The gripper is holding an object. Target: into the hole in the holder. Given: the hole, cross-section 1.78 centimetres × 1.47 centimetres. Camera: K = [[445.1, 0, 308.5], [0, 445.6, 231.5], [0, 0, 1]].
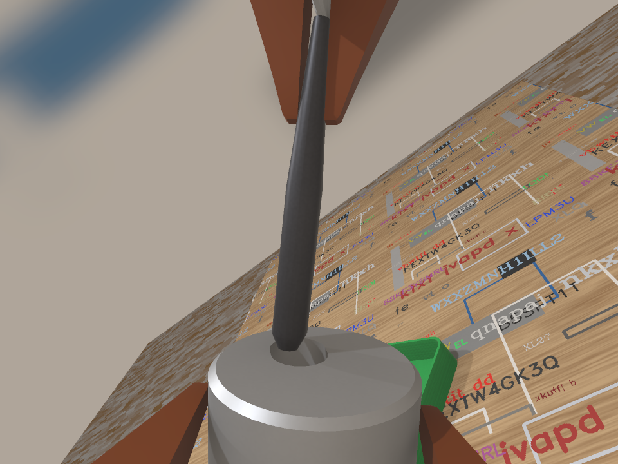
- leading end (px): [288, 346]
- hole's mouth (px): [298, 351]
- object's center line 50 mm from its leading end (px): [307, 155]
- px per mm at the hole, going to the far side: 1.6
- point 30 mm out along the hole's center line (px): [302, 237]
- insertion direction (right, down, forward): [-0.03, 0.99, 0.15]
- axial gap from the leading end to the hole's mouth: 0.4 mm
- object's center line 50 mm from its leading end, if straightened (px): [293, 154]
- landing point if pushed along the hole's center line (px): [288, 347]

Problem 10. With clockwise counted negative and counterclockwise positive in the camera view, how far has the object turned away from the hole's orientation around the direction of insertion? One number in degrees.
-18°

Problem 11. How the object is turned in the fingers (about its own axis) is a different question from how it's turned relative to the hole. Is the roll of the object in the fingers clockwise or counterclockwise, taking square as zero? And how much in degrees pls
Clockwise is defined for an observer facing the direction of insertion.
0 deg

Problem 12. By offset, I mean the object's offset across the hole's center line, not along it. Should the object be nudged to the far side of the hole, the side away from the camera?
No

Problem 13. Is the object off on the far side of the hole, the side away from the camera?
Yes

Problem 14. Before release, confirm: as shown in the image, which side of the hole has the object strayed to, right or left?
Left

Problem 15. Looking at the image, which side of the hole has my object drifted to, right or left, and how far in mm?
Left, 2.7 mm

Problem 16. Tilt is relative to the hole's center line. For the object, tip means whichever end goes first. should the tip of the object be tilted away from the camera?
yes

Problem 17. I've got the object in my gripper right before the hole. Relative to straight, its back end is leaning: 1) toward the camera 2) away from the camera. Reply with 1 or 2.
2

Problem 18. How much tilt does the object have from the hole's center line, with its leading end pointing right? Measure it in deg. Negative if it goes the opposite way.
-4

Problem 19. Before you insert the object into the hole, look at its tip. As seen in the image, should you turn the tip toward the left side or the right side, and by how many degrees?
The right side, 4 degrees
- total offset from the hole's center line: 3.3 mm
